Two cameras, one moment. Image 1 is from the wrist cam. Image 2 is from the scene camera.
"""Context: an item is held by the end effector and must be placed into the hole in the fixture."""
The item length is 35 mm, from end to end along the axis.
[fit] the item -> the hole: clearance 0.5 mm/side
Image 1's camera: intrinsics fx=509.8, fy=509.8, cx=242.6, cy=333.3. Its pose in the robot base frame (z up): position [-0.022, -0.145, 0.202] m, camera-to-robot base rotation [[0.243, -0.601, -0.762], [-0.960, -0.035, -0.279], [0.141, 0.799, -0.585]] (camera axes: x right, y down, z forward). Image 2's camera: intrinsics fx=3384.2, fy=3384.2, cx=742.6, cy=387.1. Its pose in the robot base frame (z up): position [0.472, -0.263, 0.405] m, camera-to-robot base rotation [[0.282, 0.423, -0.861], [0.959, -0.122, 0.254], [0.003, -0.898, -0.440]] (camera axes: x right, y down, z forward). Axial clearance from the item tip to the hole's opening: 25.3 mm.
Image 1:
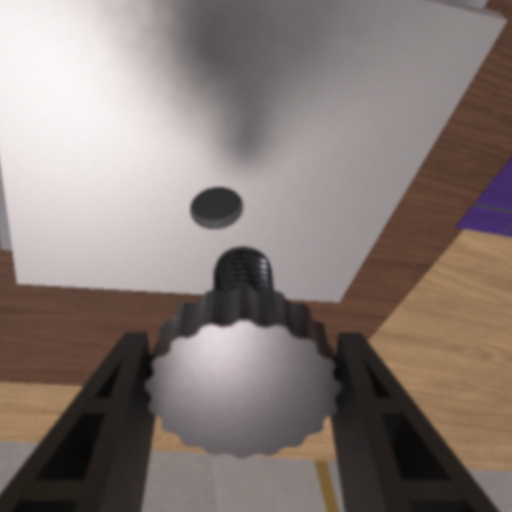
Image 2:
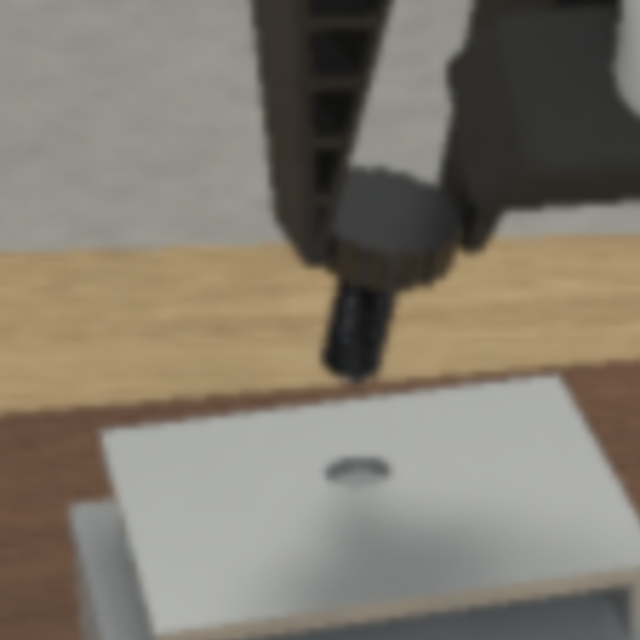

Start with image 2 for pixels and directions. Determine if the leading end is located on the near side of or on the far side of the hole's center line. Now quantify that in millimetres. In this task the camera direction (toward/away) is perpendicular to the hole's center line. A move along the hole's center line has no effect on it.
5.7 mm to the near side
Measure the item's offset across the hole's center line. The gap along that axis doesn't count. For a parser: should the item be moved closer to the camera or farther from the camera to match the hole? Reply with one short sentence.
It should be moved farther from the camera.
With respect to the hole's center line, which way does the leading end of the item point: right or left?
left
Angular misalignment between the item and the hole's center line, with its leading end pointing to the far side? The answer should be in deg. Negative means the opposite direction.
10
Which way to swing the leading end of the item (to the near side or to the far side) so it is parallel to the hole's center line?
near side
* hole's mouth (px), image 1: (216, 209)
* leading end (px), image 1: (243, 270)
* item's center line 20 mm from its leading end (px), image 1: (243, 333)
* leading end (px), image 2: (349, 365)
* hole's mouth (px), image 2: (358, 471)
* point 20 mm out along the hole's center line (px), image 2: (353, 377)
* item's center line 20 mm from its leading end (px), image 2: (369, 277)
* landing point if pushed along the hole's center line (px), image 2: (356, 485)
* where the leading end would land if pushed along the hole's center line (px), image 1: (227, 190)
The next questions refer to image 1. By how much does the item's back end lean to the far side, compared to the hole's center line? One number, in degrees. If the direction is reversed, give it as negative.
-15
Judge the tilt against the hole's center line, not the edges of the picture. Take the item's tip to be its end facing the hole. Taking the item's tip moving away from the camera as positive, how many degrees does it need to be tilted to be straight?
-15°
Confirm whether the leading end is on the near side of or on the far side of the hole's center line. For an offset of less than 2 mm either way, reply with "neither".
near side
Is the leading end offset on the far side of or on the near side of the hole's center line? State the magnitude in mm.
4.7 mm to the near side
